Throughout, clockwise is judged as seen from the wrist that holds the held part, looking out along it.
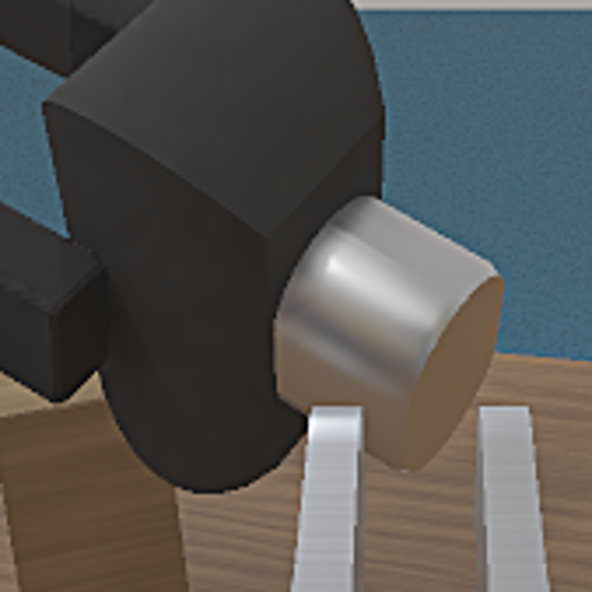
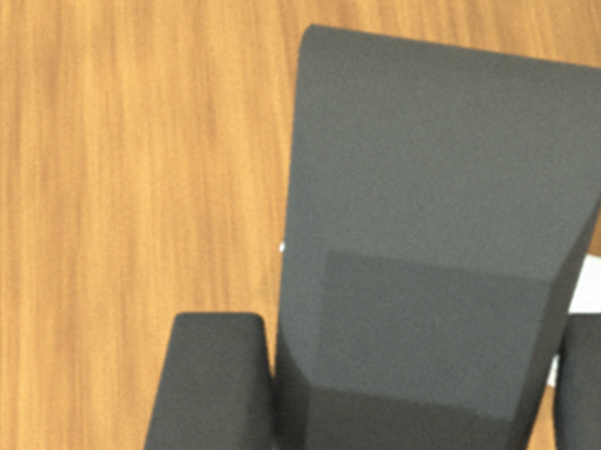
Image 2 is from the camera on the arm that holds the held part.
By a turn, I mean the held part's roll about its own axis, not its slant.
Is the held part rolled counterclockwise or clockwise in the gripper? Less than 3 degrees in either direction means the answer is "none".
Clockwise
